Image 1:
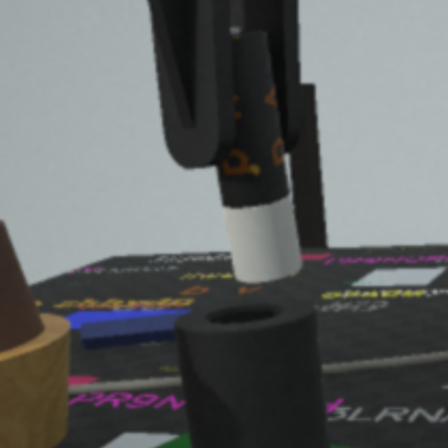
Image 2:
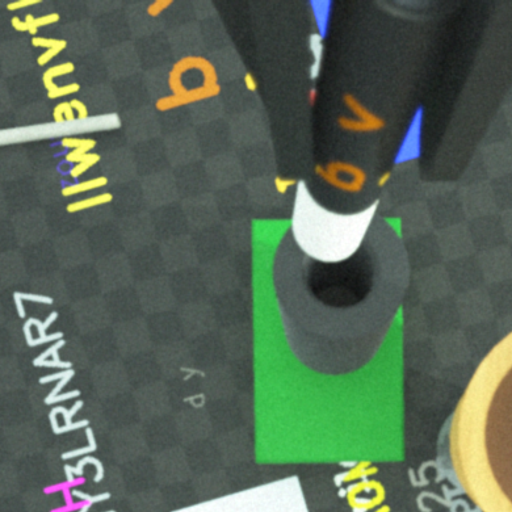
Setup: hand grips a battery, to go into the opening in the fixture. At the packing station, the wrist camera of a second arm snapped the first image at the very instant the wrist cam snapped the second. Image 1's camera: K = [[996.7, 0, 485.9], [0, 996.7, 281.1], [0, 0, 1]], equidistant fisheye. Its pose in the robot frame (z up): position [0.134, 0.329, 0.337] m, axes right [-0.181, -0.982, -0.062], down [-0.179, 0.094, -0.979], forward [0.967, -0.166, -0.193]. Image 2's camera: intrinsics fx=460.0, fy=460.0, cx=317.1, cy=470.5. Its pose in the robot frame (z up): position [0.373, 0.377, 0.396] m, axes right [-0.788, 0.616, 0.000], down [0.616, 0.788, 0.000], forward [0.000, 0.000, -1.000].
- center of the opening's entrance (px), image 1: [244, 313]
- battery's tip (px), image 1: [269, 272]
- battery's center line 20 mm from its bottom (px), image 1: [253, 180]
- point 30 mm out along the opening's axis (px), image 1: [230, 172]
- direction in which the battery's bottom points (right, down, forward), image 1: [0.10, 0.94, 0.33]
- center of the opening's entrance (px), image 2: [341, 271]
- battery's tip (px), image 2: [327, 227]
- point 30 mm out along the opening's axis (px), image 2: [350, 188]
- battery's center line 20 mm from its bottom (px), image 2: [348, 159]
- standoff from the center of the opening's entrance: 8.5 mm
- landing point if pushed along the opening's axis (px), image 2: [326, 247]
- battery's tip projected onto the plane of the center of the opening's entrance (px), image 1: [273, 311]
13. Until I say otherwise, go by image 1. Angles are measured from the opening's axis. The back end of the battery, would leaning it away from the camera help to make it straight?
Yes
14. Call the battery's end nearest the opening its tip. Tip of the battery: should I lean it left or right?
Left.
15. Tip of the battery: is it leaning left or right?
Right.
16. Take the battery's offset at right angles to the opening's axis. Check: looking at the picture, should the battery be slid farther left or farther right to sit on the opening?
Farther left
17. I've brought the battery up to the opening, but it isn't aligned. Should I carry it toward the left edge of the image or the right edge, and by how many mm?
The left edge, 6.1 mm
